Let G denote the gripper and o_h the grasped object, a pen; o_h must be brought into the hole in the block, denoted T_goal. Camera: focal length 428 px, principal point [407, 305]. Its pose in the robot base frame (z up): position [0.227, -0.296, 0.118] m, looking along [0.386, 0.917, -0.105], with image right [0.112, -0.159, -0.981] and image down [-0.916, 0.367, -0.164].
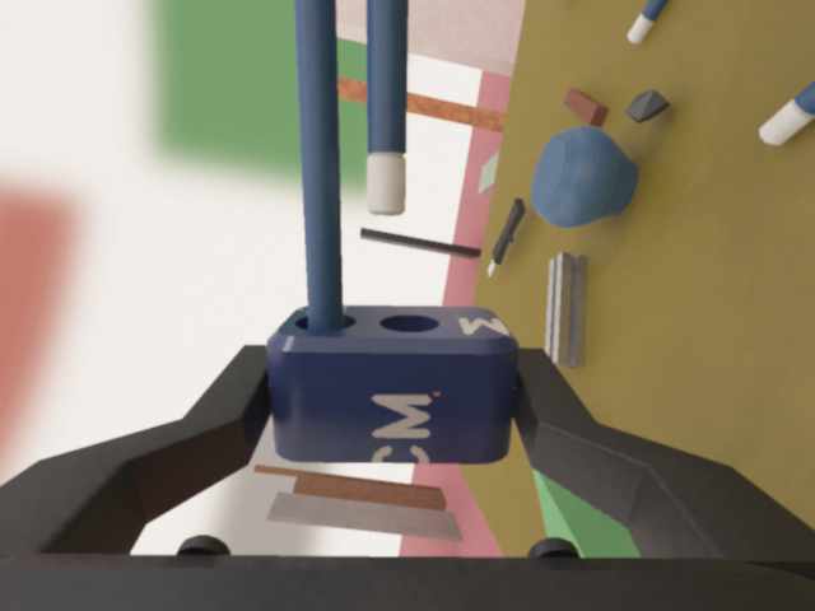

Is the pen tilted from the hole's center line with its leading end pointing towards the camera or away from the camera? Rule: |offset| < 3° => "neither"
neither
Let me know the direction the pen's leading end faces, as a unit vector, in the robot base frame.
[-0.79, 0.59, -0.17]
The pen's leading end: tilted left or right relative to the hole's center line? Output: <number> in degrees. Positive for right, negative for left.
0
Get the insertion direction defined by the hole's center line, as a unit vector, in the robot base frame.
[-0.79, 0.59, -0.17]
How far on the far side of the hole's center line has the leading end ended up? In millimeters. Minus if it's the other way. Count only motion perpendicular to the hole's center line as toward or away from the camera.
-1.4
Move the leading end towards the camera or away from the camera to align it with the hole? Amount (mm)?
Away, 1.4 mm
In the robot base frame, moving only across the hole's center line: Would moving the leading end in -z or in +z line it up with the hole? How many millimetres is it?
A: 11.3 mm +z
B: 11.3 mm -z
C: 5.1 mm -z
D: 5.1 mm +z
C
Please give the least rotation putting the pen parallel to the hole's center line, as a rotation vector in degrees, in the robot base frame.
[0, 0, 0]
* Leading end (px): [386, 215]
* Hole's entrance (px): [409, 323]
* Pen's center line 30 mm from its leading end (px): [387, 50]
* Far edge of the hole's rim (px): [408, 314]
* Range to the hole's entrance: 9.5 cm
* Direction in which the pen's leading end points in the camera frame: [-0.02, 0.97, 0.25]
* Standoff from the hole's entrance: 23.3 mm
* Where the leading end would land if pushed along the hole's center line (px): [386, 324]
